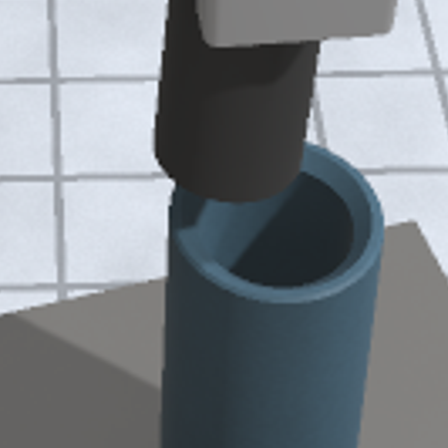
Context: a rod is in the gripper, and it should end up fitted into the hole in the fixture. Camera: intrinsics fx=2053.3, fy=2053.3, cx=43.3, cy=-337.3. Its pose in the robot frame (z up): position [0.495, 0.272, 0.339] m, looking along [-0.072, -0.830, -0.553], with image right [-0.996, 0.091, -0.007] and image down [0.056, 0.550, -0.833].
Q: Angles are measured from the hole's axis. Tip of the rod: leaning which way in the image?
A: Left
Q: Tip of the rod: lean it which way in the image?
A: Right
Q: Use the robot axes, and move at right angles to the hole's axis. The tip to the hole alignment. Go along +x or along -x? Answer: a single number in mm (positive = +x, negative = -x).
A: -5.1
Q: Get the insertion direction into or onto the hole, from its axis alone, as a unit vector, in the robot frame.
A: [0.00, 0.00, -1.00]
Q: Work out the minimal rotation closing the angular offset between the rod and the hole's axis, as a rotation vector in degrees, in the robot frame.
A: [-3, 4, 0]
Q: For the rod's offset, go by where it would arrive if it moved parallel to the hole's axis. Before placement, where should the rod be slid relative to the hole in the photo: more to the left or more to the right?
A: It should be slid more to the right.
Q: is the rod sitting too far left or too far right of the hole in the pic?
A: too far left
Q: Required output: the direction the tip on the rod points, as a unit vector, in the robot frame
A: [0.07, 0.05, -1.00]
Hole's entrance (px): (276, 213)
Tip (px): (227, 148)
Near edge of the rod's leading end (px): (223, 202)
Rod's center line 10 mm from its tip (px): (237, 72)
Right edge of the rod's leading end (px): (302, 158)
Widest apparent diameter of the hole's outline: 158 px
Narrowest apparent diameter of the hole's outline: 120 px
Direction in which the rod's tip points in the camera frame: [-0.05, 0.86, 0.50]
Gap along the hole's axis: 8.0 mm
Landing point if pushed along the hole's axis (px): (224, 203)
